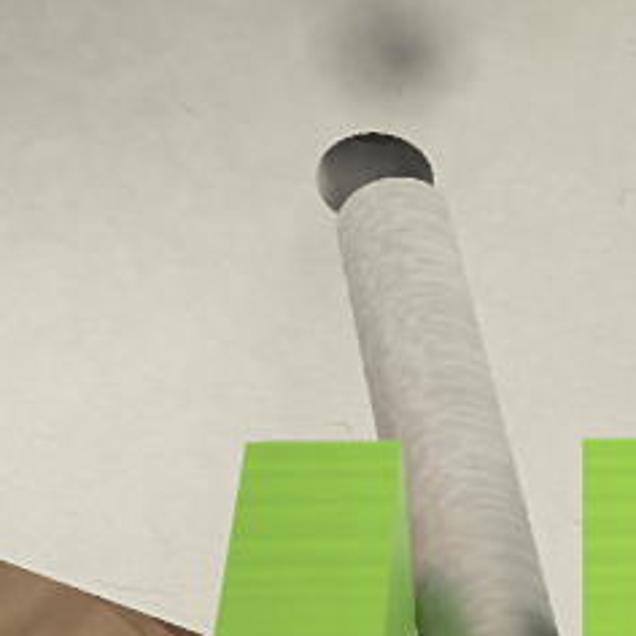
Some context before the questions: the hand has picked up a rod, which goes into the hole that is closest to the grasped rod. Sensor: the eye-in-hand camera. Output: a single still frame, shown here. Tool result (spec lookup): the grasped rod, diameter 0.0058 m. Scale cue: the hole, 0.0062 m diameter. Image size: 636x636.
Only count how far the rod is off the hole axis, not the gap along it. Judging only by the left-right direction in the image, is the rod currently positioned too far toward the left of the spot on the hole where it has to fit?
No

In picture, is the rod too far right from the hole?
Yes

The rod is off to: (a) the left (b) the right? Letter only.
b

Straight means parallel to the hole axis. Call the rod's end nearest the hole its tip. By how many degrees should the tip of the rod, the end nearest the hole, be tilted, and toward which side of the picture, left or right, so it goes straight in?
9° to the right

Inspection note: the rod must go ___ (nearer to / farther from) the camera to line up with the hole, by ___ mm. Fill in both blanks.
Farther from, 3 mm

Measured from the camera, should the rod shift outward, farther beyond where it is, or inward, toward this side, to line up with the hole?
Outward
